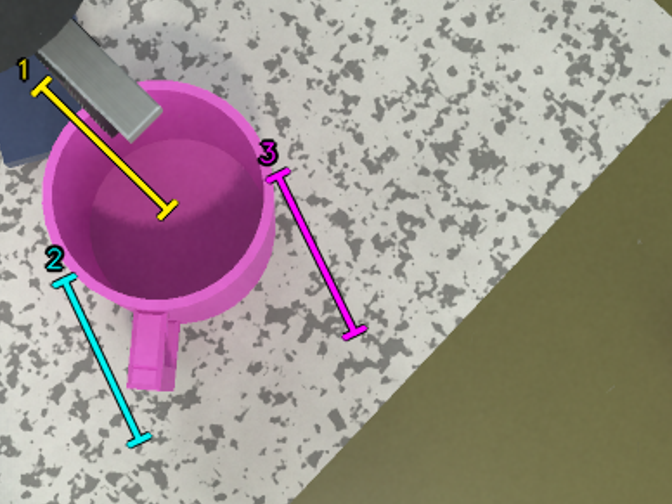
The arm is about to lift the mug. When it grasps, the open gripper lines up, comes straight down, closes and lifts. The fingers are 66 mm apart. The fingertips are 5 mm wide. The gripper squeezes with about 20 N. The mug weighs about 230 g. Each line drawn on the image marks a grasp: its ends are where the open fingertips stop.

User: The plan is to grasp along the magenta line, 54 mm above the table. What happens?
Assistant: A finger hits the mug on the way in.
